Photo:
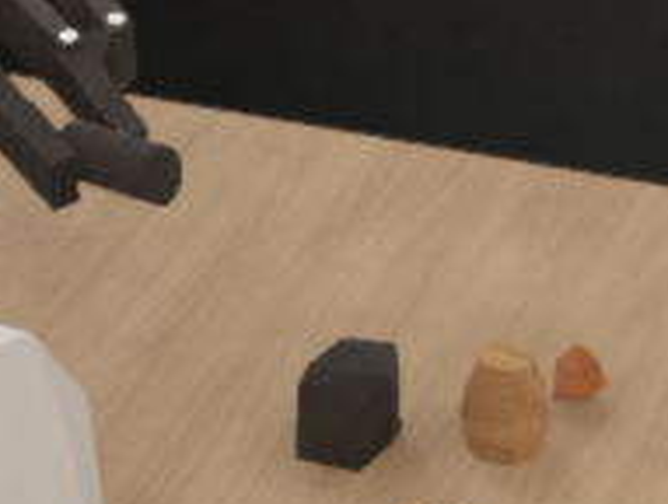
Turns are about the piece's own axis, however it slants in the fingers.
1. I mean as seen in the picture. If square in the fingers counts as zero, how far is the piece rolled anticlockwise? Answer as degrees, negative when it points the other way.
-18
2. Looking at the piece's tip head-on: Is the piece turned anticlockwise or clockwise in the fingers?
clockwise
